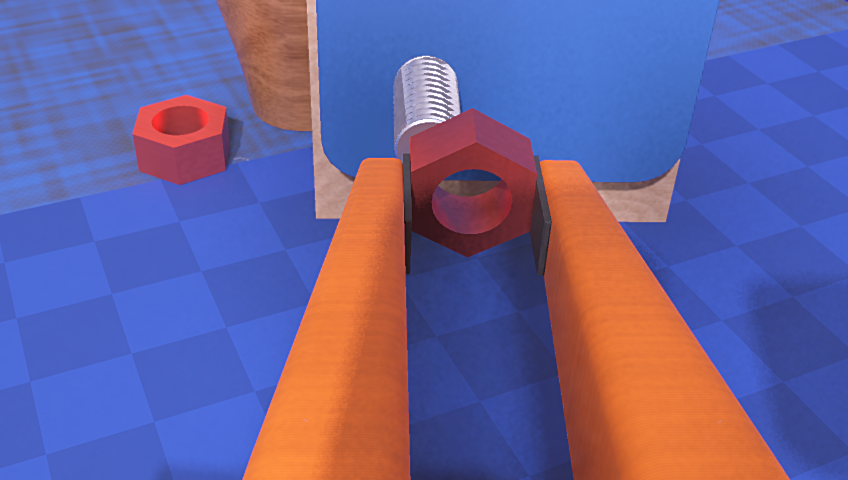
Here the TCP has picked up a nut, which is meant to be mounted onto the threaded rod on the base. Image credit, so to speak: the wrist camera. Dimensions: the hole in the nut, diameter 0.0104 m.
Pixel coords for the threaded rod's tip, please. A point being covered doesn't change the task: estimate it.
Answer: (429, 149)

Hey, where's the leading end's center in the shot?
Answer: (468, 165)

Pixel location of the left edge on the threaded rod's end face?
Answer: (395, 152)

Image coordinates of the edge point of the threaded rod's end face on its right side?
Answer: (463, 146)

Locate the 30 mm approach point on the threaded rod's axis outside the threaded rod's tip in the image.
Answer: (437, 292)

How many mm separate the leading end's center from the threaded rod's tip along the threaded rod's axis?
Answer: 4.0 mm

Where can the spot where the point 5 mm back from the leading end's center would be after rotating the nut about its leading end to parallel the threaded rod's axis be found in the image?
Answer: (470, 186)

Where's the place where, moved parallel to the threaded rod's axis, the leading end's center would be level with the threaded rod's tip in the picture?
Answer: (466, 149)

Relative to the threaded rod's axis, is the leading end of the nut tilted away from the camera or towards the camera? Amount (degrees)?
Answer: 0 degrees
